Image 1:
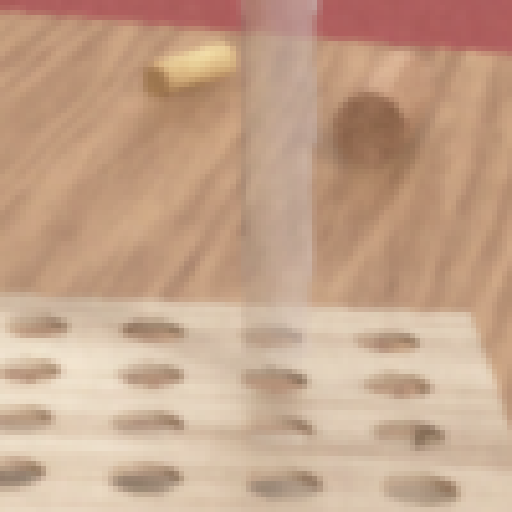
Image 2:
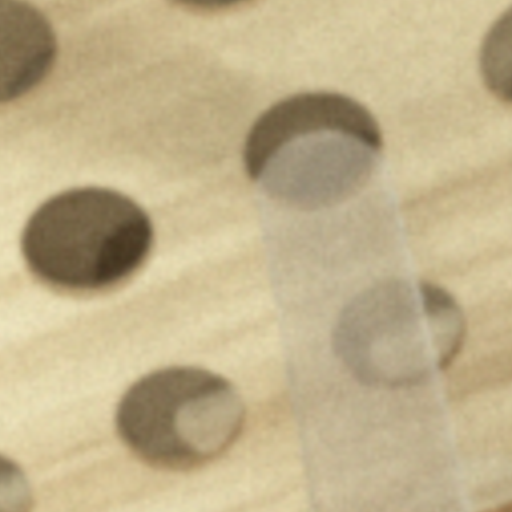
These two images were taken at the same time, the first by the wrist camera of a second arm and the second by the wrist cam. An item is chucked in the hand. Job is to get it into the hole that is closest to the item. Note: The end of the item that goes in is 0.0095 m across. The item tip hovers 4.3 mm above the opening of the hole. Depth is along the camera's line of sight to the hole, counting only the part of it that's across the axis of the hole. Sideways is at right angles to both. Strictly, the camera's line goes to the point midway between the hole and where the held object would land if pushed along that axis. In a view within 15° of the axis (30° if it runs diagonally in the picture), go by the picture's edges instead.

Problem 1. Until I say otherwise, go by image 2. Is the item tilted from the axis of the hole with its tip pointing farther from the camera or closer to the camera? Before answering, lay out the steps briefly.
If it were straight, the item would be seen about 32° from end-on
It's seen about 39° from end-on
Its tail end leans 39 - 32 = 7° farther from the camera, so its tip points closer to the camera
Answer: Closer

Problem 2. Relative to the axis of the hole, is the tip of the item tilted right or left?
Right
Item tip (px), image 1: [276, 351]
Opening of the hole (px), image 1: [273, 379]
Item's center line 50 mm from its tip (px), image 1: [279, 13]
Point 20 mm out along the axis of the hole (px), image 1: [281, 246]
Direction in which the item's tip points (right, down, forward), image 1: [0.02, 0.88, 0.47]
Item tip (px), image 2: [321, 180]
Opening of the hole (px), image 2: [312, 151]
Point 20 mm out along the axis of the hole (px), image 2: [352, 303]
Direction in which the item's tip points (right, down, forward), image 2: [0.06, -0.66, 0.75]
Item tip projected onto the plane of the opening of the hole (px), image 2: [313, 149]
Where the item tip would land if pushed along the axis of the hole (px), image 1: [274, 379]
